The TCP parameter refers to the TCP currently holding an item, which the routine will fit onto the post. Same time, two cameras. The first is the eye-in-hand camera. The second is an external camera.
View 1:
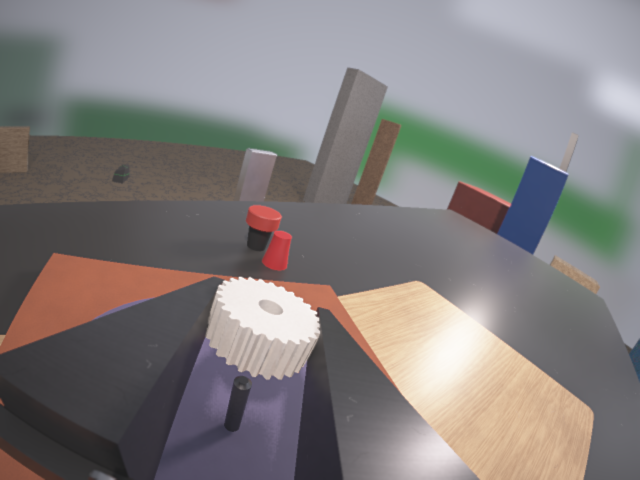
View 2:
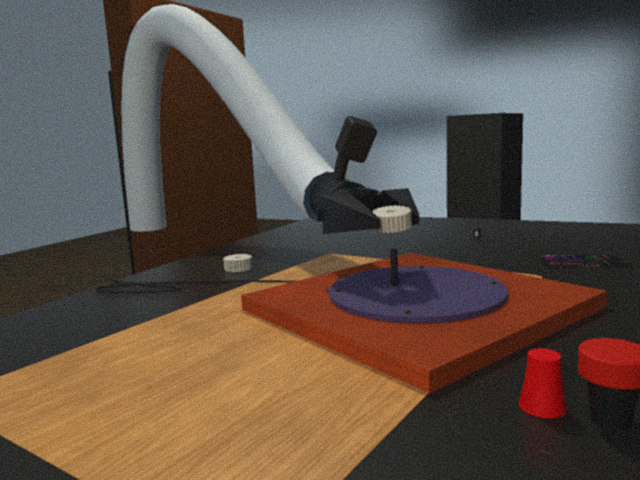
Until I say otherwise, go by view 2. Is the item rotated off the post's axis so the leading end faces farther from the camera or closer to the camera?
Farther
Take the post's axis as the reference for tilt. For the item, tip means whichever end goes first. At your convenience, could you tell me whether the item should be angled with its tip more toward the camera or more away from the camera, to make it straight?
Toward
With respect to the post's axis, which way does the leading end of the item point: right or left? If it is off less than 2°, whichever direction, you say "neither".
Right
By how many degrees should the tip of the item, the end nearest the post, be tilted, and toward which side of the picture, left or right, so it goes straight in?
3° to the left
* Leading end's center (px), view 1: (256, 341)
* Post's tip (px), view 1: (243, 380)
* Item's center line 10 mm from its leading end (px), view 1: (266, 316)
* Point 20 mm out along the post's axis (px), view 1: (254, 340)
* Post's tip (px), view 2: (393, 248)
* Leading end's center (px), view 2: (392, 226)
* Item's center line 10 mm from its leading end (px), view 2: (391, 215)
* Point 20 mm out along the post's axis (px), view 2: (393, 226)
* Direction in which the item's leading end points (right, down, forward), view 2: [0.11, 0.94, 0.33]
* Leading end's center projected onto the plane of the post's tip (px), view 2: (392, 248)
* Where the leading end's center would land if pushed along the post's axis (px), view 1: (245, 380)
